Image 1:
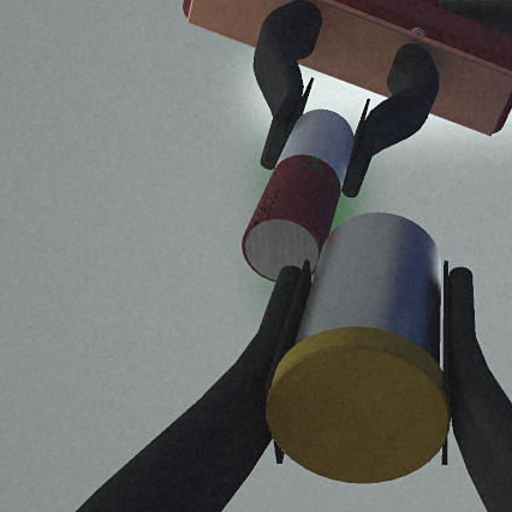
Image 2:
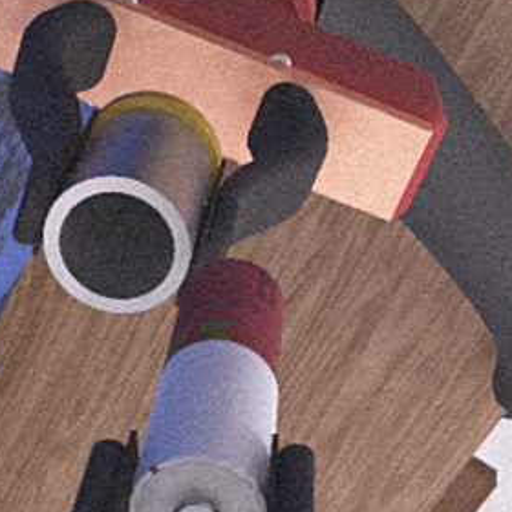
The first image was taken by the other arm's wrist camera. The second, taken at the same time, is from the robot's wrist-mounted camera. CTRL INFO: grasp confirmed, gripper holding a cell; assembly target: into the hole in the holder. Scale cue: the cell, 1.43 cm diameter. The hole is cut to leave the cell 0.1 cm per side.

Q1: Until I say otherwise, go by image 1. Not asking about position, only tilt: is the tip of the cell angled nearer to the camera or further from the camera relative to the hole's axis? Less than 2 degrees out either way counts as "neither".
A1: neither
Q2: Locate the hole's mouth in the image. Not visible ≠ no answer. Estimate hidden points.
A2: (380, 265)
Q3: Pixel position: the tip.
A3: (282, 251)
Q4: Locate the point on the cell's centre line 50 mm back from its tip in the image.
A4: (323, 137)
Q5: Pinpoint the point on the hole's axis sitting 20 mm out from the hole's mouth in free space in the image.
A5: (388, 210)
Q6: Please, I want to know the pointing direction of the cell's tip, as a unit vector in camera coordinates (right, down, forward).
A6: [-0.01, 0.51, -0.86]
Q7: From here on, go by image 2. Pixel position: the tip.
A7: (232, 304)
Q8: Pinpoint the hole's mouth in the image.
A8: (116, 247)
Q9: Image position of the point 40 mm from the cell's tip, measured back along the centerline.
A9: (206, 461)
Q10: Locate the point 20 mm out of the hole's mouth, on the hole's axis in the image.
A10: (90, 310)
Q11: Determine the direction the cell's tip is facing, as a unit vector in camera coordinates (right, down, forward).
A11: [0.03, -0.49, 0.87]
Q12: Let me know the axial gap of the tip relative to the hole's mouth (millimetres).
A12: 4.4 mm
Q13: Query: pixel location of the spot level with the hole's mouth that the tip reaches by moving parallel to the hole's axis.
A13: (235, 290)
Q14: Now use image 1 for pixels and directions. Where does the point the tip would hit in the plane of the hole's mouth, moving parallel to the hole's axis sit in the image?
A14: (277, 264)
